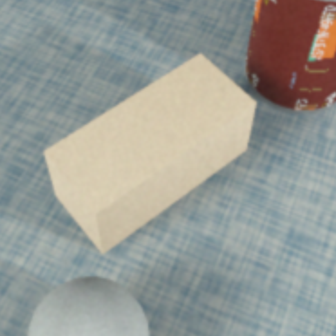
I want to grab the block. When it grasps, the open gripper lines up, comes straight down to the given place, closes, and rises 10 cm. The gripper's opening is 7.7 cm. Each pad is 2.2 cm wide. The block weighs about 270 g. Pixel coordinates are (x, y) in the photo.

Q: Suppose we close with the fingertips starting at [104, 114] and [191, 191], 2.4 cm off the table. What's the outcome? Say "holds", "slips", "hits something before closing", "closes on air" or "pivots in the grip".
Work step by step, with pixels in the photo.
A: Way in: clear.
The fingers overlap it by 2.8 cm from their tips.
Width at the pads: 5.1 cm
Once gripped, the pads press on it about 5° from head-on.
Weight: about 270 g
Center of mass: [153, 150], 0.3 cm horizontally from the middle of where it's gripped
The pads can hold that.
Answer: holds
